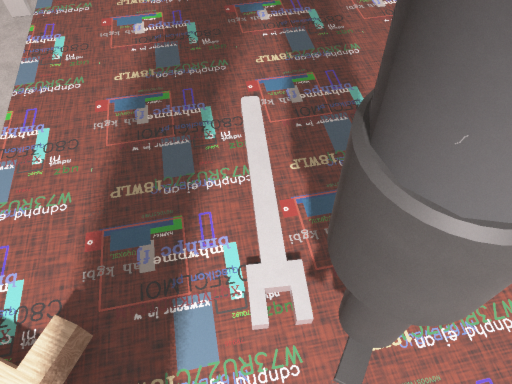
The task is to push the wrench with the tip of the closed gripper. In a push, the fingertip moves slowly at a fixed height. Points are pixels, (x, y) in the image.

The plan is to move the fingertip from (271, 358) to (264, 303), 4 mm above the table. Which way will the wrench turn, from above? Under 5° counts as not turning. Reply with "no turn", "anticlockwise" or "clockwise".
no turn
